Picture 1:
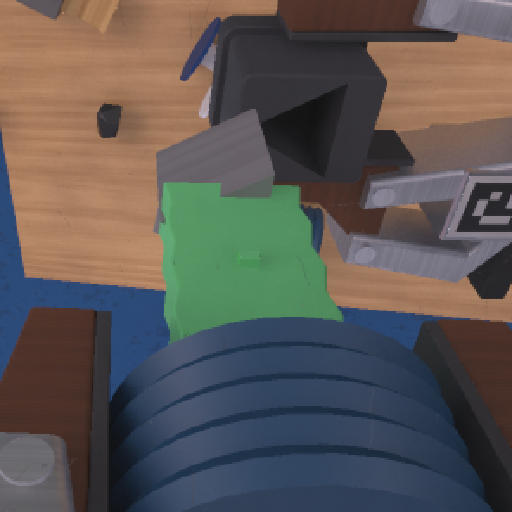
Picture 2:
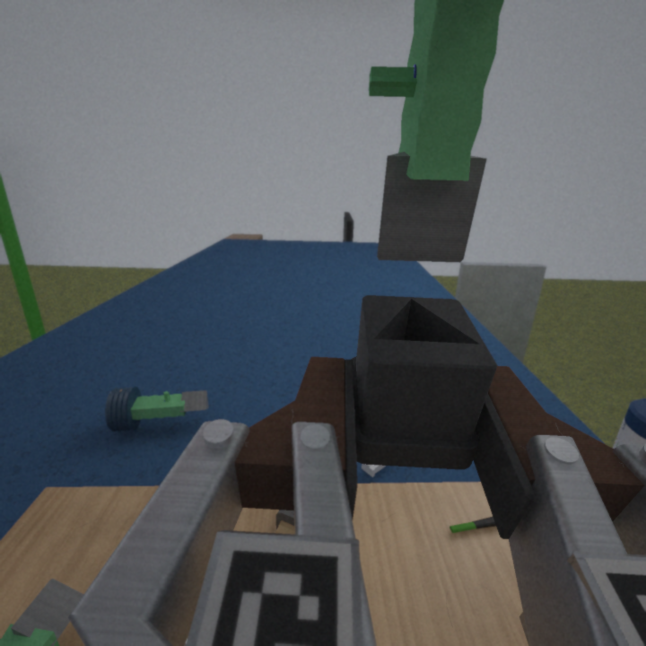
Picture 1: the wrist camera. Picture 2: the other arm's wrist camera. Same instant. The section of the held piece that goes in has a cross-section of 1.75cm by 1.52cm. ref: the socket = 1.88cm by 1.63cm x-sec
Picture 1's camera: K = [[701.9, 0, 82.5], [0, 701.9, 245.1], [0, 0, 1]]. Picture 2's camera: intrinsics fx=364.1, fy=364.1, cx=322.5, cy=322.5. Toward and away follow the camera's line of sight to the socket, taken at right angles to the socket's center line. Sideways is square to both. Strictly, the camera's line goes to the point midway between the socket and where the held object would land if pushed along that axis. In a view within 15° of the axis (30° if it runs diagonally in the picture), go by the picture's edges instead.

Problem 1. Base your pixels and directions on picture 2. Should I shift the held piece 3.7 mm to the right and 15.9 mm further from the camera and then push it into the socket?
Not yet. That move goes the wrong way. Shift the held piece 3.7 mm to the right and 15.9 mm nearer to the camera. Then guide it straight in.
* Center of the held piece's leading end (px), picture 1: (216, 152)
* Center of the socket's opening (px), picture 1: (304, 132)
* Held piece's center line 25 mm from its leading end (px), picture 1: (234, 247)
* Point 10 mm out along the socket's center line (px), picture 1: (316, 162)
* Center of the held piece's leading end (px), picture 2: (415, 253)
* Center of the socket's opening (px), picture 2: (421, 325)
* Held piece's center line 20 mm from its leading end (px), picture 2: (431, 151)
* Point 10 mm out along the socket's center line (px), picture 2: (430, 277)
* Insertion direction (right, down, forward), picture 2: [-0.03, 0.85, 0.52]
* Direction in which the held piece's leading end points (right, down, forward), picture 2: [-0.02, 0.85, 0.52]
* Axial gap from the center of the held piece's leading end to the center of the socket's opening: 8.3 mm
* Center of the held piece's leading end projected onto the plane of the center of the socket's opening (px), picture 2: (409, 287)
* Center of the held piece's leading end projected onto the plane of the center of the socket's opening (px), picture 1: (211, 128)
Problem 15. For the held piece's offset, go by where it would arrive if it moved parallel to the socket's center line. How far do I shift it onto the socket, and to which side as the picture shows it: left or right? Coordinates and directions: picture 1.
14.9 mm to the right
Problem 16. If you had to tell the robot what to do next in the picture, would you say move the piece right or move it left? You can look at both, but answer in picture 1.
I'd say move it right.
